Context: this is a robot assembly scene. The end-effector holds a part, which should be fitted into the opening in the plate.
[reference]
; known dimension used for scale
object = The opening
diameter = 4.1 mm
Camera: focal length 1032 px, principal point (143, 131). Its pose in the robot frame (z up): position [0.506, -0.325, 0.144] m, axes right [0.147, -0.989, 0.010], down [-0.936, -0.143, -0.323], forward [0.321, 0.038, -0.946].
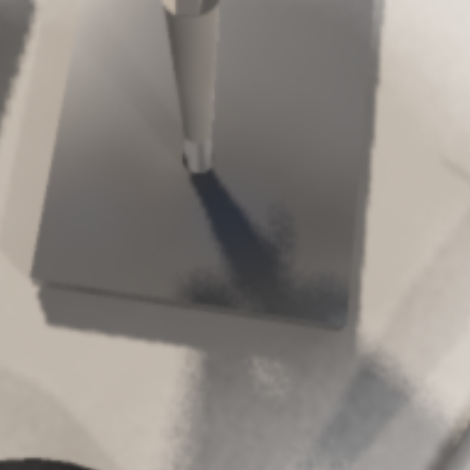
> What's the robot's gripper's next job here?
Swing the part's tail end 9° to the right and 19° nearer to the camera, pivoting on its leading end. Shift the part 1 mm further from the camera. Then slide it straight in.

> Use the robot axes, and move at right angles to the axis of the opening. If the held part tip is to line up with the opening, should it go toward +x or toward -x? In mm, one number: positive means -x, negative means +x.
-1

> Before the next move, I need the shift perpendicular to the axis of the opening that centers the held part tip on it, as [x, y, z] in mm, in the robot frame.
[1.3, 0.2, 0.0]

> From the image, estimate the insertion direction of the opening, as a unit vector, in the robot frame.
[0.00, 0.00, -1.00]

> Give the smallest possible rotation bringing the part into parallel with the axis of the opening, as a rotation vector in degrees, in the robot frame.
[8, -19, 0]
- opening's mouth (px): (197, 158)
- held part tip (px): (199, 163)
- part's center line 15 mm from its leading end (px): (195, 91)
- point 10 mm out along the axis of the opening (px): (202, 135)
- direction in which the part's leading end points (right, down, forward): [0.07, 0.63, 0.78]
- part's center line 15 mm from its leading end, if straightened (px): (206, 127)
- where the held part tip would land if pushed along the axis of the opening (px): (198, 167)
